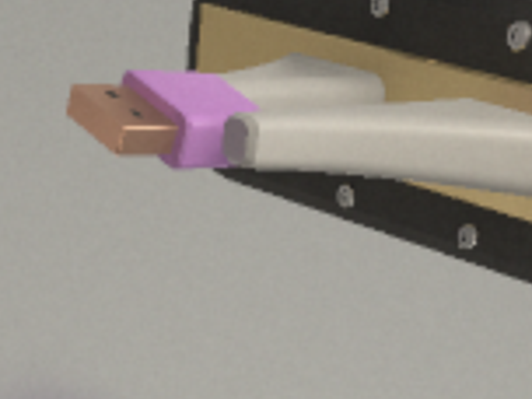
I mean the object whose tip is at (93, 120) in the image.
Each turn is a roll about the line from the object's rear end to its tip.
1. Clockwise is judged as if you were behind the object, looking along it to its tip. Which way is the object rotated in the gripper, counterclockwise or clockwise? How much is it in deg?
Counterclockwise, 16°
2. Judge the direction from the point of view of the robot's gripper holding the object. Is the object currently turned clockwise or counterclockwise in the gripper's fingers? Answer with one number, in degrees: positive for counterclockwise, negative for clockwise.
16
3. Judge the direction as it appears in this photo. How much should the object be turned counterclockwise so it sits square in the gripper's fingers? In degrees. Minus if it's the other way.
16
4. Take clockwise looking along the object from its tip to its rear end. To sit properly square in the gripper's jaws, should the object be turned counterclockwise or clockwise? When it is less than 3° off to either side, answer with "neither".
Counterclockwise
